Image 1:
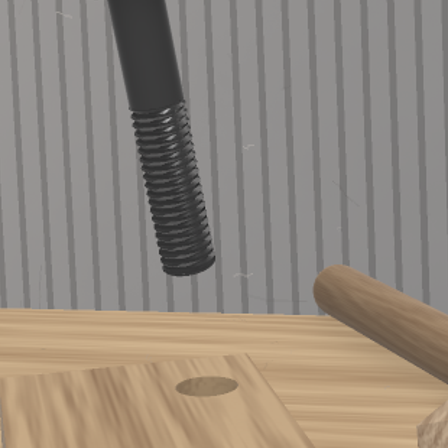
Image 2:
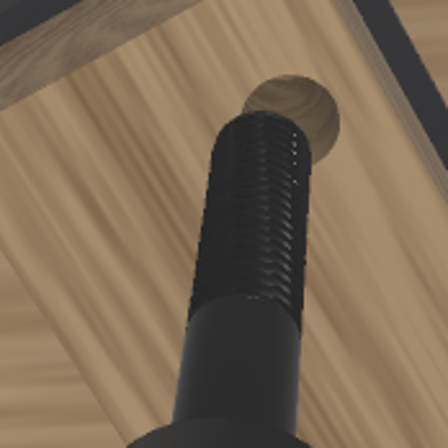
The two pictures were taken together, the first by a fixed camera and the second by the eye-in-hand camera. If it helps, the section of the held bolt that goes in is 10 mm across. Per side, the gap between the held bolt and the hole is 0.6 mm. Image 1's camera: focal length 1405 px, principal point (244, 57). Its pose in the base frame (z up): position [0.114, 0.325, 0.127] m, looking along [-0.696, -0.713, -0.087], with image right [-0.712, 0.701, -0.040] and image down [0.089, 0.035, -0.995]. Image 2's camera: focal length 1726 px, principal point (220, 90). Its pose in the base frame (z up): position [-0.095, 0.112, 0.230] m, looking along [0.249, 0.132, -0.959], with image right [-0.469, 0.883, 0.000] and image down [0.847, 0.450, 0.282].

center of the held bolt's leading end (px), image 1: (189, 265)
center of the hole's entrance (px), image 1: (206, 386)
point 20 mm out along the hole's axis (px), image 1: (201, 274)
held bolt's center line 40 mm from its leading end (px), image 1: (146, 51)
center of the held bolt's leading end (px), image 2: (262, 152)
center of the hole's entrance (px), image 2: (290, 123)
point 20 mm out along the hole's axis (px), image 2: (297, 183)
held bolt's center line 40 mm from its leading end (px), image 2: (235, 412)
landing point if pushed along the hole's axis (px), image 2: (258, 92)
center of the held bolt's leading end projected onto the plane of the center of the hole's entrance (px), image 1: (194, 378)
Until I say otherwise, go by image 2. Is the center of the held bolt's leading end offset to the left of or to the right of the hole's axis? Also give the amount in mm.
left, 3.2 mm
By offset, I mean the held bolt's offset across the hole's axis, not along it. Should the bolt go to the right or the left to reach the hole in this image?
The right
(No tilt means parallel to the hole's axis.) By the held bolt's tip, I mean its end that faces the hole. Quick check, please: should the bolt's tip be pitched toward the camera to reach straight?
No
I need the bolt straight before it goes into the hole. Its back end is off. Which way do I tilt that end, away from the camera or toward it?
Toward the camera.
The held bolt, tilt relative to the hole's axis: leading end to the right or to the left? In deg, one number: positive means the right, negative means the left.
5
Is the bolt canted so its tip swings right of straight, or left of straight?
Right
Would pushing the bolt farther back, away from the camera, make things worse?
No
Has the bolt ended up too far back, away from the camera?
No
